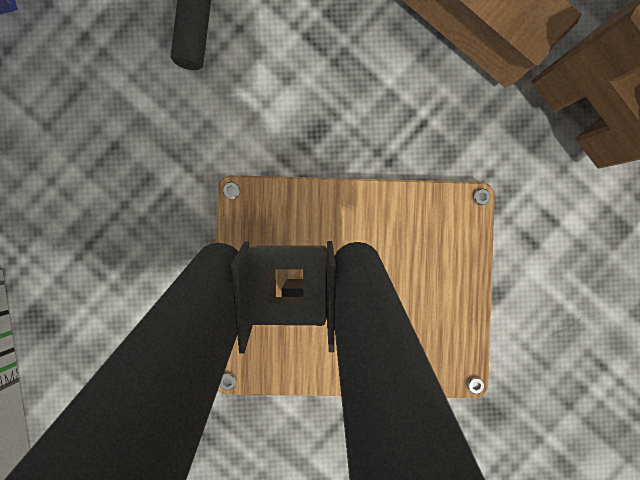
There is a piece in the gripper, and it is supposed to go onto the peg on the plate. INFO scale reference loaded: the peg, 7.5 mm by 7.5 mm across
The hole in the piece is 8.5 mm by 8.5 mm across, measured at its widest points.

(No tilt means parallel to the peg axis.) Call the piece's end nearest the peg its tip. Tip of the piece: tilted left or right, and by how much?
Right by 5.2°

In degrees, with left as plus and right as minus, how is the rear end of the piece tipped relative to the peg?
+5.2°

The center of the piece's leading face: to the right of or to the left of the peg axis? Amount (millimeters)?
0 mm

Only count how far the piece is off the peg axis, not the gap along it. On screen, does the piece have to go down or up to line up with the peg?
Down

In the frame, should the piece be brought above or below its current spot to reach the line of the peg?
Below

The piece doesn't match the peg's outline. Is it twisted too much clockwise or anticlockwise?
anticlockwise

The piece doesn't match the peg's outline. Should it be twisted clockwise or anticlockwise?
clockwise

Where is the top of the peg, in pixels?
[294, 301]

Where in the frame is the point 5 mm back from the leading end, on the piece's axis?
[288, 284]

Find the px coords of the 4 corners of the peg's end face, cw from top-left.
[281, 288], [307, 288], [306, 314], [281, 313]

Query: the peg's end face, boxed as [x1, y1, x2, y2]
[281, 288, 307, 314]

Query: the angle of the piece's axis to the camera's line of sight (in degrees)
13.1

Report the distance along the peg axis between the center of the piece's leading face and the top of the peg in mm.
Hard to tell when looking along the axis: roughly 0 to 9 mm. A look from the side would help.

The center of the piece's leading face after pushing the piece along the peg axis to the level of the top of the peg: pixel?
[292, 277]

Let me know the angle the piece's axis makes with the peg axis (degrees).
5.4
